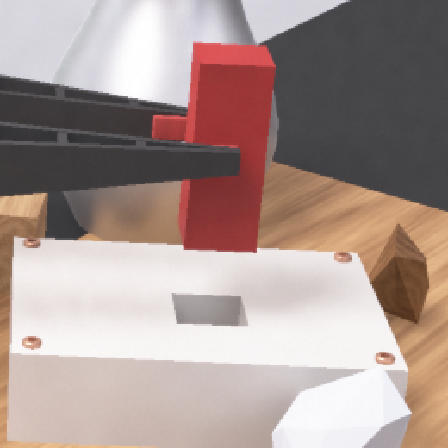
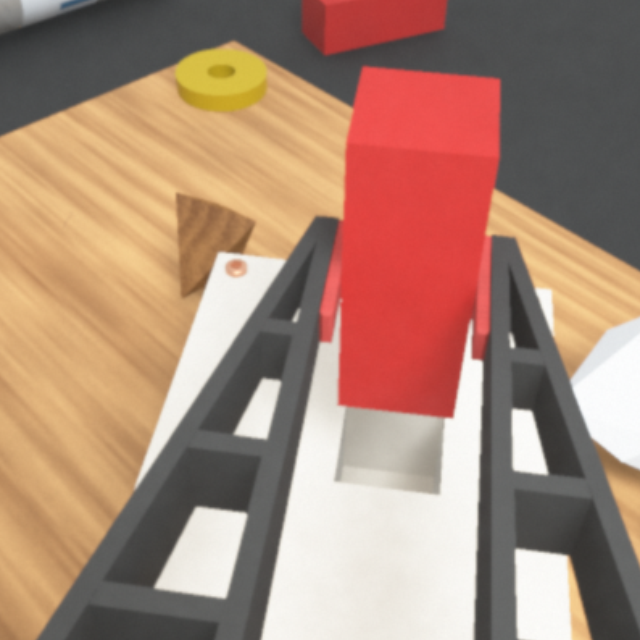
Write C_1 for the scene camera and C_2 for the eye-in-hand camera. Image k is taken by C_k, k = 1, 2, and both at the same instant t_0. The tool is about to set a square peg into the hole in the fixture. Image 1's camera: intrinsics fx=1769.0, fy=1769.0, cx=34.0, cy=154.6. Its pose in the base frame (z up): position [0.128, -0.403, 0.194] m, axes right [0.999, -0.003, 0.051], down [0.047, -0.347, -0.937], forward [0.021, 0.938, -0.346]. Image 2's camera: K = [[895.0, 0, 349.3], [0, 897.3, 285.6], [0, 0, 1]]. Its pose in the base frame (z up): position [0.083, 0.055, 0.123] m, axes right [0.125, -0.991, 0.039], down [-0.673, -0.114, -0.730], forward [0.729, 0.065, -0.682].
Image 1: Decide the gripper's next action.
It's lined up and straight, so slide it straight in.
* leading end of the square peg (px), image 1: (216, 237)
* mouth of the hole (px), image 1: (209, 309)
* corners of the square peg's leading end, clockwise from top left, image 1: (177, 222), (247, 225), (256, 253), (183, 249)
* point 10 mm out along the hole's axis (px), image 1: (212, 277)
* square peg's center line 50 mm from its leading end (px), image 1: (232, 67)
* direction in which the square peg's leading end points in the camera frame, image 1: [-0.05, 0.94, 0.34]
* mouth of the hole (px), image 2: (391, 445)
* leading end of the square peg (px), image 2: (400, 368)
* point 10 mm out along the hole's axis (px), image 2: (395, 412)
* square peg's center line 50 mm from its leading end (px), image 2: (424, 131)
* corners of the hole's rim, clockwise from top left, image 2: (346, 399), (445, 411), (440, 495), (333, 481)
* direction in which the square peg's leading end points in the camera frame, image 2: [-0.03, 0.73, 0.68]
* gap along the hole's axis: 22.4 mm
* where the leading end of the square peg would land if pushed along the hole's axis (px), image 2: (391, 445)
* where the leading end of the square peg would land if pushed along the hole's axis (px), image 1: (209, 309)
